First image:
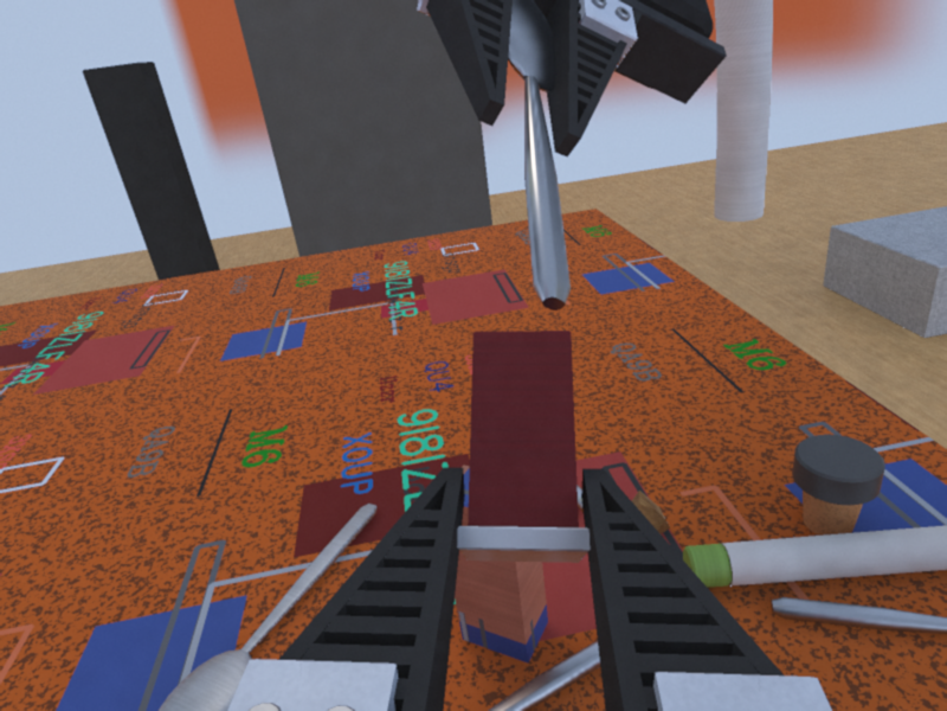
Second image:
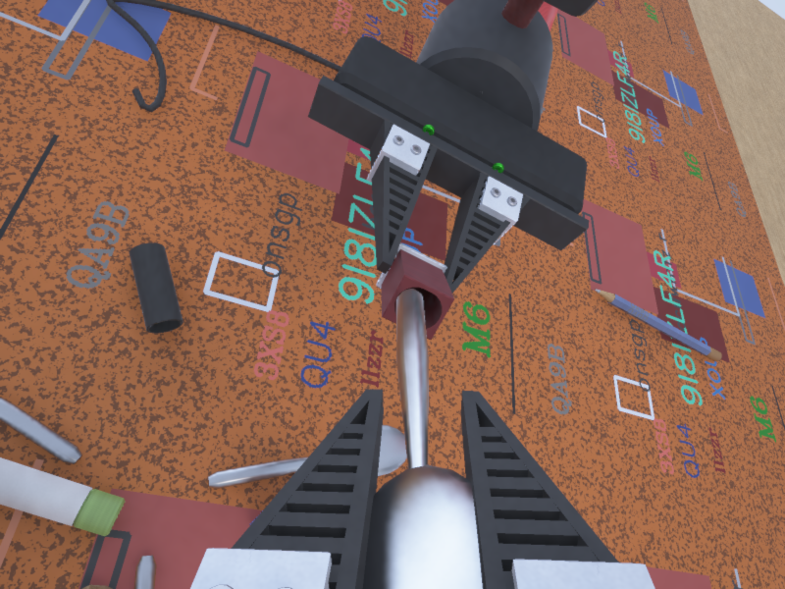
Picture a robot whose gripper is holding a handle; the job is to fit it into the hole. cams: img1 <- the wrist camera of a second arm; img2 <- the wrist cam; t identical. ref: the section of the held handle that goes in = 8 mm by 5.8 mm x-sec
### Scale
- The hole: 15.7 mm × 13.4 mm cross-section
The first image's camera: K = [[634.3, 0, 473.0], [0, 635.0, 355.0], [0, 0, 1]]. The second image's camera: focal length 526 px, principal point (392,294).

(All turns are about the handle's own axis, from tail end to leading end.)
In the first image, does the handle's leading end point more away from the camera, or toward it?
toward

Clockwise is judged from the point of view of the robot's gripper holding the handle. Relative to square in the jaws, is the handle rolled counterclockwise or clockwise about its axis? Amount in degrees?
counterclockwise, 15.2°

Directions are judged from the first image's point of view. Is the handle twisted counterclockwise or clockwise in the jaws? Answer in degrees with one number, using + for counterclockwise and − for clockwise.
-15.2
